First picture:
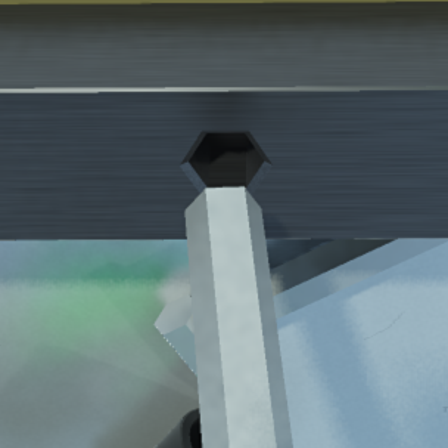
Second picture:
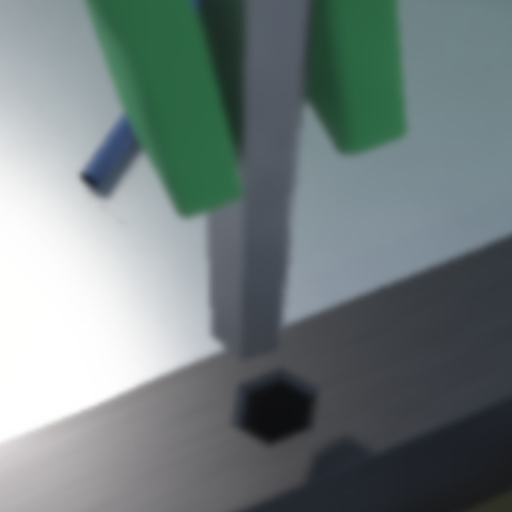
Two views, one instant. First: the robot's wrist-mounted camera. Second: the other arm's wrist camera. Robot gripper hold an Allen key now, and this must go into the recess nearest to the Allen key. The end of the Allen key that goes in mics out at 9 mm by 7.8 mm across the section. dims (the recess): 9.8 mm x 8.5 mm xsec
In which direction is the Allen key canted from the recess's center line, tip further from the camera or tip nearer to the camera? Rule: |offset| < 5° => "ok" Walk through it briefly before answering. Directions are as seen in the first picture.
If it were straight, the Allen key would be seen about 36° from end-on
It's seen about 51° from end-on
Its tail end leans 51 - 36 = 15° further from the camera, so its tip points nearer to the camera
=> nearer
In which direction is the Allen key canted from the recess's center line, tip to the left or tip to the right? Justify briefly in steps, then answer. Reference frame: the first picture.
Tip at (222, 206)
30 mm back along its center line: (247, 440)
If it were straight, that would be at (214, 391)
The difference has a component of 35.6 px to the right
At about 10.27 px/mm, that's 35.6 / 10.27 = 3.5 mm
Its tail end leans asin(3.5 / 30) = 7° that way, so its tip points to the left
=> left
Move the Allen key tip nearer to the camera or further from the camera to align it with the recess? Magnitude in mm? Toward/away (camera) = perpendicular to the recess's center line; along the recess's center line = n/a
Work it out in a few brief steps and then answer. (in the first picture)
The first picture: tip at (222, 206), recess at (226, 165)
The second picture: tip at (248, 328), recess at (275, 406)
Let g be the gap along the axis, d the offset away from the first picture's camera, and s the offset to the right in the first picture
s ≈ -0.2 mm
In the first picture it looks 4.7 mm out along the axis: 0.56 g + 0.83 d = 4.7
In the second picture it looks 9.4 mm out along the axis: 0.57 g - 0.81 d + 0.09 s = 9.4
Solving: g = 12.5 mm, d = -2.8 mm
=> further, 2.8 mm
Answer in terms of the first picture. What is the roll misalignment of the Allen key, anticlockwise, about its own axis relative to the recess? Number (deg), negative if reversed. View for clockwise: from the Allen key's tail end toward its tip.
-4
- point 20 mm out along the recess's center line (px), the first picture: (221, 264)
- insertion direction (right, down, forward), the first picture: [0.00, -0.49, 0.87]
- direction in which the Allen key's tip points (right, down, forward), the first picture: [-0.10, -0.70, 0.71]
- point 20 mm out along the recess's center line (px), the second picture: (245, 303)
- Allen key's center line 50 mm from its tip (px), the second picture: (256, 32)
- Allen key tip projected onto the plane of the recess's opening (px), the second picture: (266, 390)
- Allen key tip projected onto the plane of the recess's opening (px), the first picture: (225, 147)
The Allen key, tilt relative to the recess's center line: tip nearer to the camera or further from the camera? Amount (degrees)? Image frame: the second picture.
further, 14°
